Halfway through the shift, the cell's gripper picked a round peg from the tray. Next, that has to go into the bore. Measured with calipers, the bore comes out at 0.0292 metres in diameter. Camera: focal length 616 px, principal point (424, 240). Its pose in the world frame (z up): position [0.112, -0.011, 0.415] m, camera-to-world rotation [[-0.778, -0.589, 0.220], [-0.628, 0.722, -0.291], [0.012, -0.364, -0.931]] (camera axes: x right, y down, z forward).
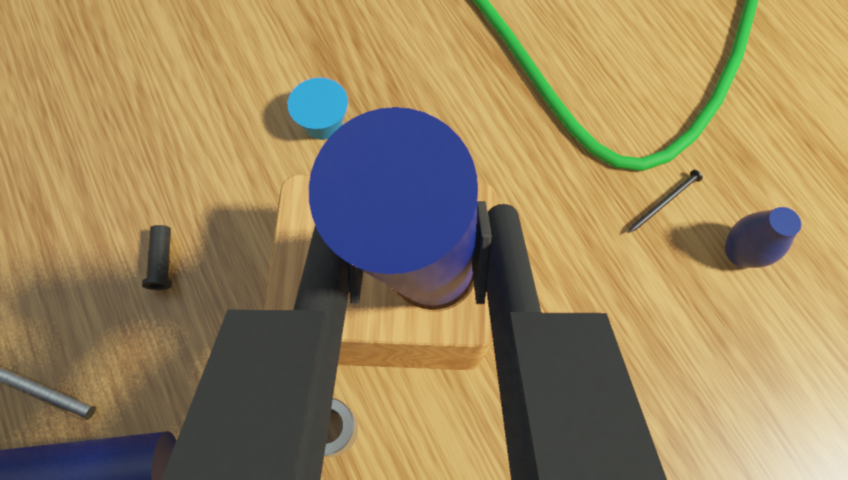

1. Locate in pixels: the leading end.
(432, 263)

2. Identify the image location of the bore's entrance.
(432, 267)

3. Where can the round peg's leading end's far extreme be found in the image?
(434, 223)

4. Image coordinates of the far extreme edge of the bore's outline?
(435, 228)

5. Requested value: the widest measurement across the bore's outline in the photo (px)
85 px

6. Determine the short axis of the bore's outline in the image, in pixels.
80 px

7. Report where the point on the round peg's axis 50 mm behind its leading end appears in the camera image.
(420, 241)

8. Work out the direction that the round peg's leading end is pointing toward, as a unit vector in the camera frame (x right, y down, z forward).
[0.07, 0.15, 0.99]

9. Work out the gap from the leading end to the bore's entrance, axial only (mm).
5.2 mm

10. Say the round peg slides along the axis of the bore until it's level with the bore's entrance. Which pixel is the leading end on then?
(431, 268)

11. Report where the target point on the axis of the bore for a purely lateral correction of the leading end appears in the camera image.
(432, 262)

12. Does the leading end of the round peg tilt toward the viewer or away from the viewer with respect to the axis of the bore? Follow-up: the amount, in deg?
Away, 13°

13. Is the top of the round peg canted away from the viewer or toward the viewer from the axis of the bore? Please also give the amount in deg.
Toward, 13°

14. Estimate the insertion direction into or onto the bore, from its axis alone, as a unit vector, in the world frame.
[0.00, 0.00, -1.00]

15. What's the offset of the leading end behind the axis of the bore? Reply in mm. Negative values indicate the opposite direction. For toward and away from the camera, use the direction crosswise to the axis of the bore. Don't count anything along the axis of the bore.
-0.5

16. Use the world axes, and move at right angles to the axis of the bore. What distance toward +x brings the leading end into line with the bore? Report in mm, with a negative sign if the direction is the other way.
+0.2

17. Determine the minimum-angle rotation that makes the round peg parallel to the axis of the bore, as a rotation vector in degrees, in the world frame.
[13, 4, 0]

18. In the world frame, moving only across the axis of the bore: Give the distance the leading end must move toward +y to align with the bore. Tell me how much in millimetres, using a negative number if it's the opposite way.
-0.4

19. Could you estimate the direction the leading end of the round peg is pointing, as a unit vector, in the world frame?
[0.07, -0.22, -0.97]

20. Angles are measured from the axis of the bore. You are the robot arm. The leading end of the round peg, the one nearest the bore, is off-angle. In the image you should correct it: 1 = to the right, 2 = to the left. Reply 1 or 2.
2
